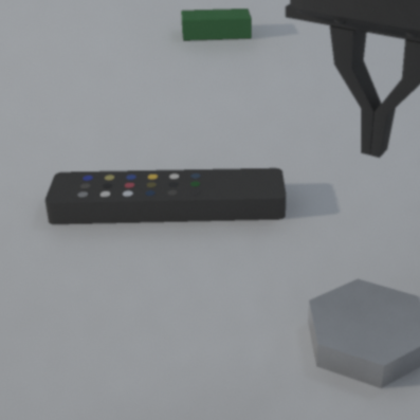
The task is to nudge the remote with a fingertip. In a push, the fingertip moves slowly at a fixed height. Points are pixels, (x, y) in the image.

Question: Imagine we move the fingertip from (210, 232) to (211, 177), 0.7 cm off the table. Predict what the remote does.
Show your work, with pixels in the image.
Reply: In the image, it goes mostly up.
The center of mass is at (168, 195).
The push's line passes right of the center of mass.
Pushing up, right of the center of mass, turns it counterclockwise.
Answer: It slides, and turns counterclockwise by about 35° (seen from above).
